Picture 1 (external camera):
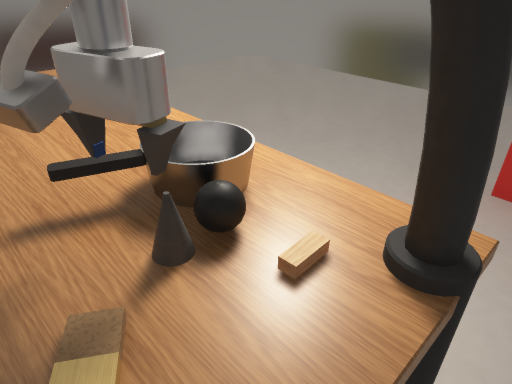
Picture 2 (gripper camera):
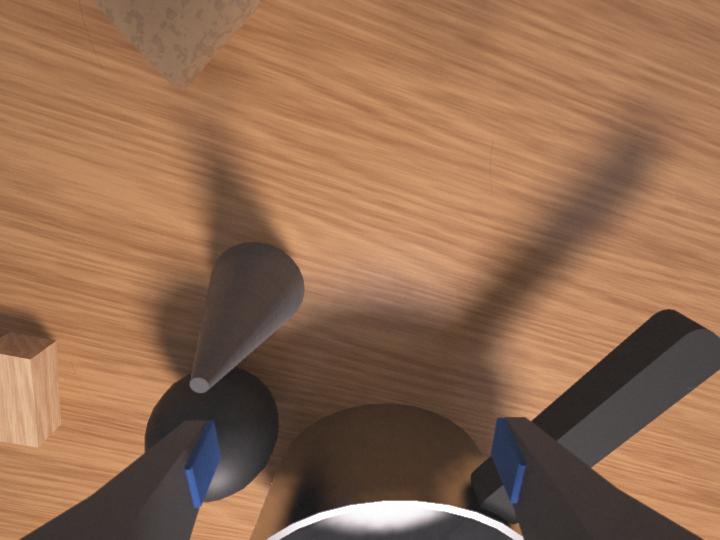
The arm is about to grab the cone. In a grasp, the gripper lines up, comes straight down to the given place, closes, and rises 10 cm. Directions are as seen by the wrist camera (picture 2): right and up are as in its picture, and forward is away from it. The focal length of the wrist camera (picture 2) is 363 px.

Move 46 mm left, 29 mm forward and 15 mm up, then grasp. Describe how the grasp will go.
It's held firmly, and lifts cleanly.
